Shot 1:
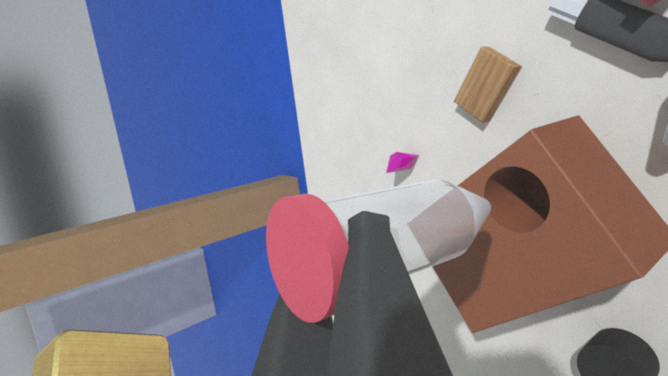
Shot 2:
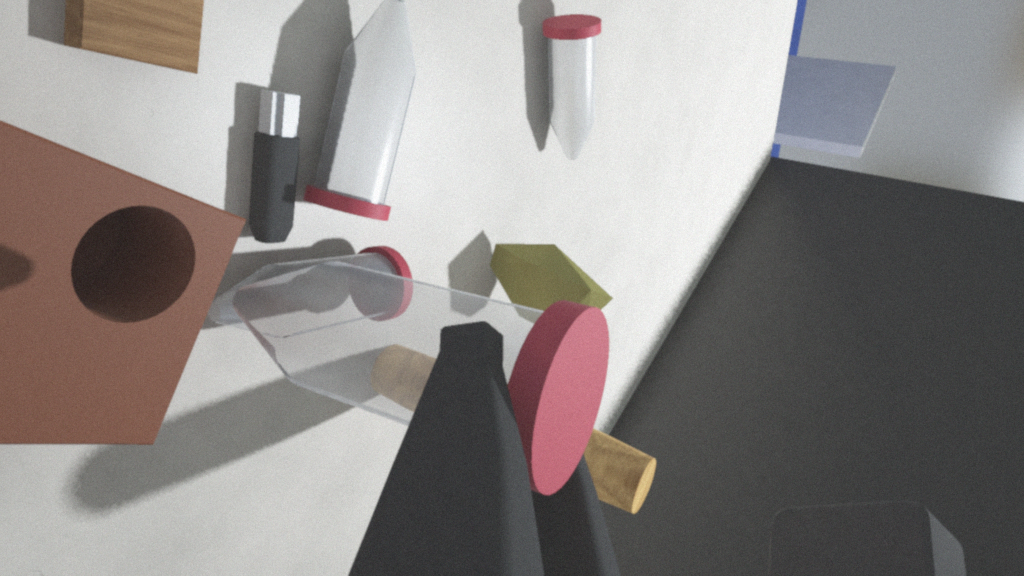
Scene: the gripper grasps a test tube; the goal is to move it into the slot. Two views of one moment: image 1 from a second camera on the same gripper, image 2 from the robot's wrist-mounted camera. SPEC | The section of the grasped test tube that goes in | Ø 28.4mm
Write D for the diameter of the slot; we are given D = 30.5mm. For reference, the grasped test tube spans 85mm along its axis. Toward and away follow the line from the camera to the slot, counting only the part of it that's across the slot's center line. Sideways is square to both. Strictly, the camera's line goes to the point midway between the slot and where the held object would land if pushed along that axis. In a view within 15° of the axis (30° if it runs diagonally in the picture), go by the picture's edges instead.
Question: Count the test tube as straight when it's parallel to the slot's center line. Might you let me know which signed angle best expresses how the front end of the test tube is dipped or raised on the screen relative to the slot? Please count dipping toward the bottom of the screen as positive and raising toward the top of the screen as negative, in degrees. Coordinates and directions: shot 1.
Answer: +5°

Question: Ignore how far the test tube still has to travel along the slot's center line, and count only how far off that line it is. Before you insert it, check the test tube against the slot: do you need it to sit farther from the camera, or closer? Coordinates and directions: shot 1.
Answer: Farther

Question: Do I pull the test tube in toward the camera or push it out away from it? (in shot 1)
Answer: Push it out away from the camera, 6.8 mm.
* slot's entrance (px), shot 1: (514, 199)
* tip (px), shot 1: (482, 207)
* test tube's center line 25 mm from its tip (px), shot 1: (441, 218)
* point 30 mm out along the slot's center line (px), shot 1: (476, 218)
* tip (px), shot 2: (245, 300)
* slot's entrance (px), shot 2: (138, 265)
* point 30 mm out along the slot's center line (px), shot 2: (211, 300)
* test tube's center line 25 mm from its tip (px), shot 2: (324, 324)
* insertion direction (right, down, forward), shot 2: [-0.84, -0.28, 0.47]
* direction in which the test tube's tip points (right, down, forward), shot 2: [-0.88, -0.20, 0.44]
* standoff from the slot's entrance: 32.0 mm
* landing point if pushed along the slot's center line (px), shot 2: (166, 264)
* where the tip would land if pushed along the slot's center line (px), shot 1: (524, 188)
